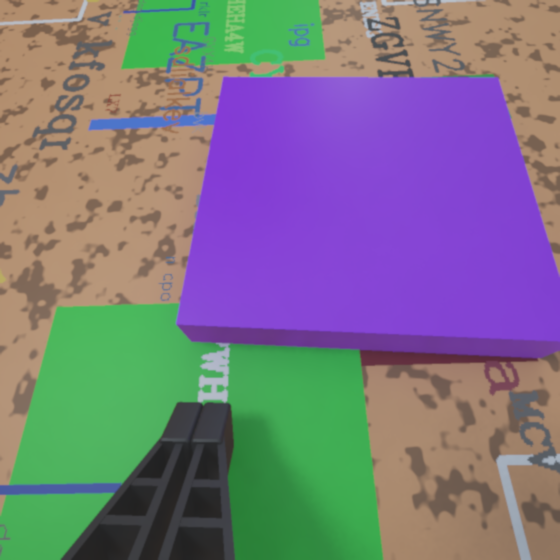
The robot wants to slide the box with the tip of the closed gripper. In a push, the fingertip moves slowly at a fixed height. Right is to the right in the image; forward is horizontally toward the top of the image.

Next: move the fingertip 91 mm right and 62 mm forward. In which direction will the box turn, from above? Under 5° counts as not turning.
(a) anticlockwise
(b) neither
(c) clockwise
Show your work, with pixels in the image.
The push goes from (206, 424) to (458, 248).
In the image, it goes mostly right.
The center of mass is at (359, 197). Projected to the push's height, it's at (360, 193).
The push's line passes below the center of mass.
Pushing right, below the center of mass, turns it counterclockwise.
Answer: a

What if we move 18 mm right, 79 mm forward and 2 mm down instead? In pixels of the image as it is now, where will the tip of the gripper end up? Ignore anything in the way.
(268, 220)
